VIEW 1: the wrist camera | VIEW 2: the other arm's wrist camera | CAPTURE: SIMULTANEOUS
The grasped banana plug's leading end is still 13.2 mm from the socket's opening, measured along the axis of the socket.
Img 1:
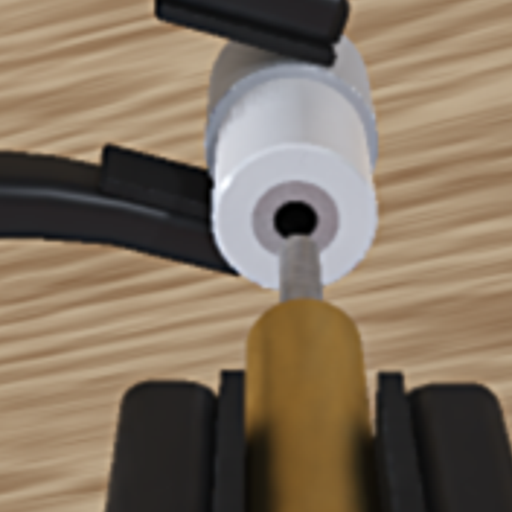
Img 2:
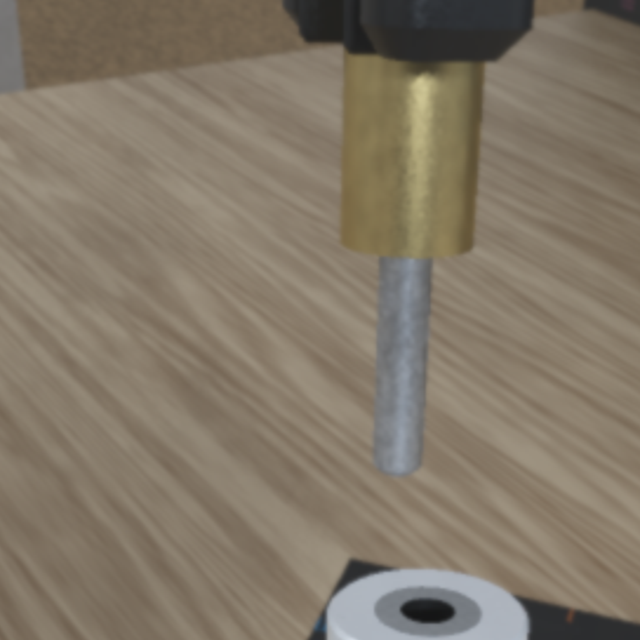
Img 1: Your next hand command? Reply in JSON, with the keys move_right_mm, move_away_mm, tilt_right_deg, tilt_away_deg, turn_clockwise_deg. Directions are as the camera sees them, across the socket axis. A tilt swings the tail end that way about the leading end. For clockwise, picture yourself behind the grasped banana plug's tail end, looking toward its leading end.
{"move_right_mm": -0.2, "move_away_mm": 3.3, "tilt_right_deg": 0, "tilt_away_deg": 0, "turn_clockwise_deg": 0}
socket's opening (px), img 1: [295, 220]
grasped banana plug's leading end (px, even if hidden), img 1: [298, 251]
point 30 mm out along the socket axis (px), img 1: [303, 375]
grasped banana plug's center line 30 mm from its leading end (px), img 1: [308, 430]
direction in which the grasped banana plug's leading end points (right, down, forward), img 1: [-0.04, -0.36, 0.93]
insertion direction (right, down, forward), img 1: [-0.04, -0.36, 0.93]
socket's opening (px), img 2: [427, 611]
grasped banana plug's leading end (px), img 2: [397, 470]
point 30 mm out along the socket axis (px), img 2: [447, 258]
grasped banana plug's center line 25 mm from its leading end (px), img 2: [410, 145]
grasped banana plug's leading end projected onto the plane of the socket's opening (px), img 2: [391, 615]
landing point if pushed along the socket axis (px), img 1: [295, 191]
